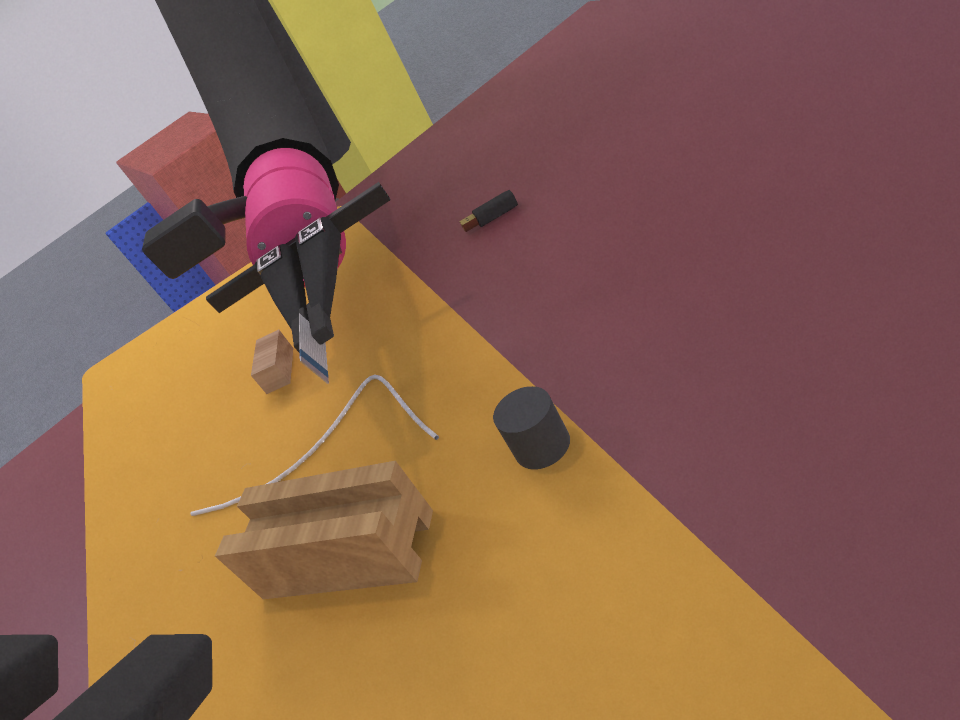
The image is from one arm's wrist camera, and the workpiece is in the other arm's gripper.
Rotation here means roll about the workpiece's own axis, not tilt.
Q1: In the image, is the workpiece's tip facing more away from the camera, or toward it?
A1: toward
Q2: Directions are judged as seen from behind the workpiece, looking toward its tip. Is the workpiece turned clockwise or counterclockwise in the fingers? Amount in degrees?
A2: clockwise, 8 degrees
